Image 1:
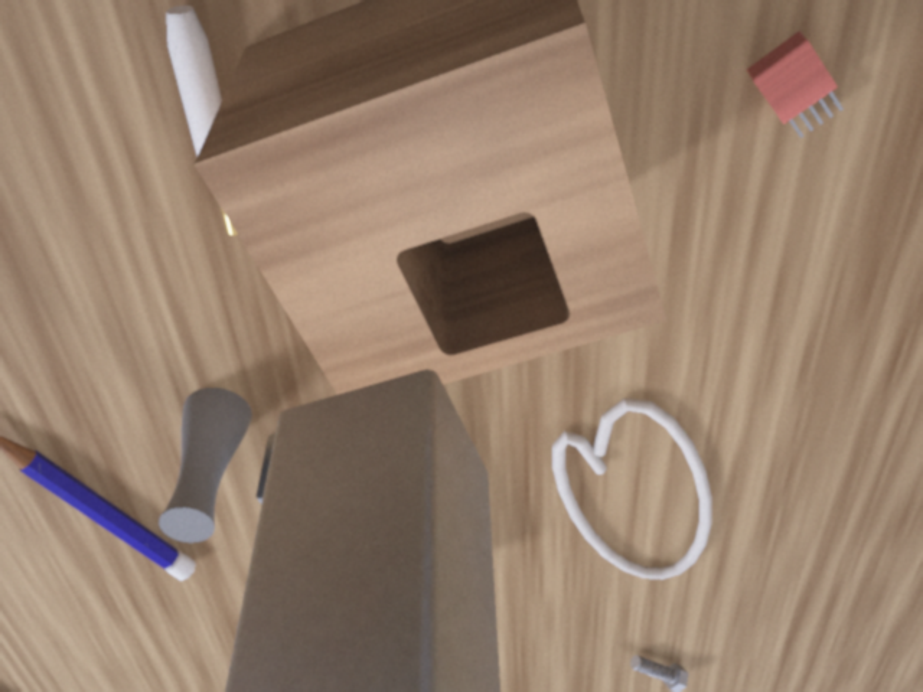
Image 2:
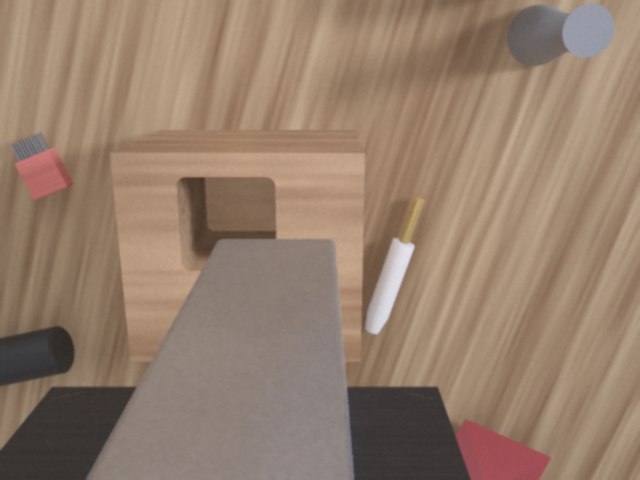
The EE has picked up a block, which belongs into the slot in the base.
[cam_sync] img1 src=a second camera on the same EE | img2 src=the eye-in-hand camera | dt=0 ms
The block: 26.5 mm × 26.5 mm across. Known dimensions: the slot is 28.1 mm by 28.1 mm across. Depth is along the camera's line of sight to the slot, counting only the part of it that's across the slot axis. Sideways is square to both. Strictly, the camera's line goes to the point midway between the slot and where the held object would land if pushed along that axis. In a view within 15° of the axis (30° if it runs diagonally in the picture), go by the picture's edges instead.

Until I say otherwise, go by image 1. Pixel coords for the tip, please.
[386, 445]
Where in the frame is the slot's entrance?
[485, 288]
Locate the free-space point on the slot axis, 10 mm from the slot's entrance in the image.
[487, 319]
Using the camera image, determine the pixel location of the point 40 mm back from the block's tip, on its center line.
[373, 674]
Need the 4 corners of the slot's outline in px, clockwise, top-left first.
[392, 253], [532, 208], [573, 320], [444, 358]
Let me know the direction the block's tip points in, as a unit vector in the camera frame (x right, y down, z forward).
[-0.02, -0.64, 0.77]
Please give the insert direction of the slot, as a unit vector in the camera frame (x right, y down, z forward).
[-0.02, -0.64, 0.77]
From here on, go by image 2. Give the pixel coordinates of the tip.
[276, 294]
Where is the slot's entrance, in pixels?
[227, 225]
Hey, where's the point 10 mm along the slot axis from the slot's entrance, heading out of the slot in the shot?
[222, 234]
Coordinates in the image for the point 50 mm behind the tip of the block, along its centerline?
[254, 419]
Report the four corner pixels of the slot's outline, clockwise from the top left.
[175, 177], [275, 177], [277, 270], [182, 270]
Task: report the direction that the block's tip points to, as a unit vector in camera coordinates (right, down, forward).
[0.00, -0.29, 0.96]
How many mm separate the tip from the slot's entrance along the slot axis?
41 mm
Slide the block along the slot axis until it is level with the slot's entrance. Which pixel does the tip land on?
[286, 241]
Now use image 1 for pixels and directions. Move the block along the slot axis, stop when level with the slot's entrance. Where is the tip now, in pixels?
[396, 293]
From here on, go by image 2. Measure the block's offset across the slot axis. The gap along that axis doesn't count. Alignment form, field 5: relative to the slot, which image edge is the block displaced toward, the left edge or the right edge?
Right edge
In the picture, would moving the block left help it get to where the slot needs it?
Yes
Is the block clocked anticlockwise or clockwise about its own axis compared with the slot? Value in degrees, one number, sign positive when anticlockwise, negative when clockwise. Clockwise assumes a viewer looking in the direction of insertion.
0.0
